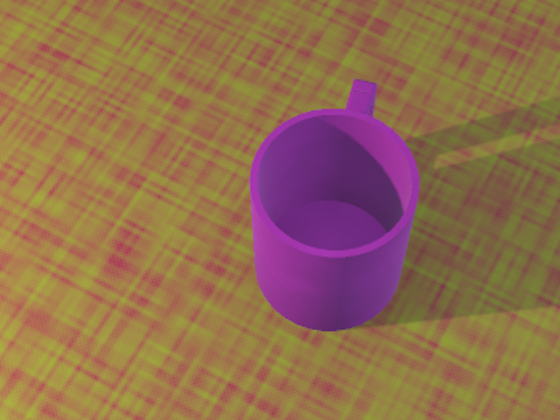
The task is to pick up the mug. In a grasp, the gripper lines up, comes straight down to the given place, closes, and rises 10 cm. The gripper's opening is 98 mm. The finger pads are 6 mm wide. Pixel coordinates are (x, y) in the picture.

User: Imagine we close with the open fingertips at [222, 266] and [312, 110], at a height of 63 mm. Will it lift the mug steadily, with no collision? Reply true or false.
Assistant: false
